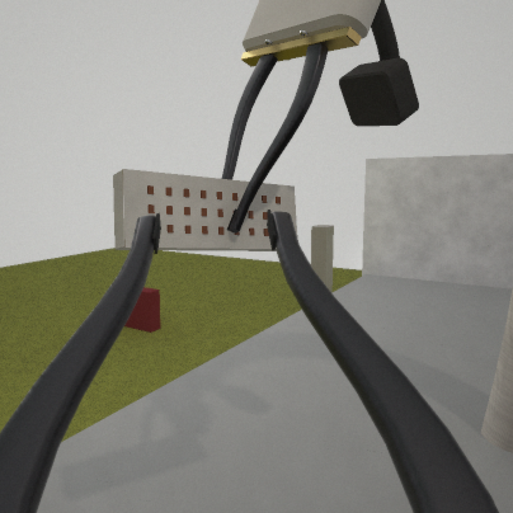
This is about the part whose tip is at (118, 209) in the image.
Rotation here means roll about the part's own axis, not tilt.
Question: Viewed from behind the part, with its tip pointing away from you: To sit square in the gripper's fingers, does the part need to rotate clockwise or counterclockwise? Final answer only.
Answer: Counterclockwise
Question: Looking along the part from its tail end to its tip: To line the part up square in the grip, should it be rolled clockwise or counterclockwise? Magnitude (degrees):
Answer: 17° counterclockwise
